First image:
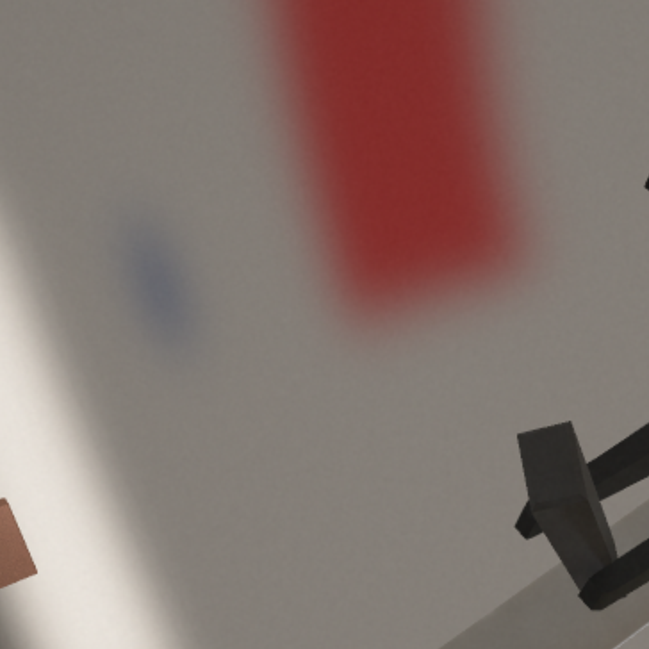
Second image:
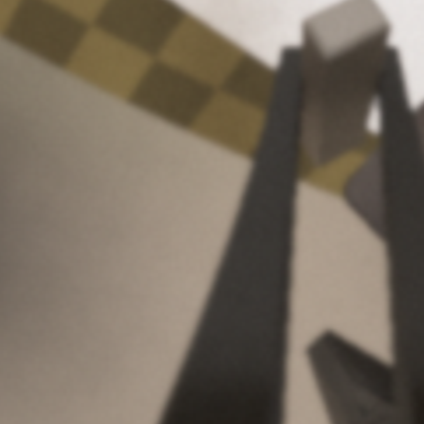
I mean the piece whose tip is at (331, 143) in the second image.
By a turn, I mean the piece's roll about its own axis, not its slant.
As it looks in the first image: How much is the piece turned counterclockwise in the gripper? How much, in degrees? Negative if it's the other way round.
-31

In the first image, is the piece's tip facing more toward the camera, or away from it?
toward
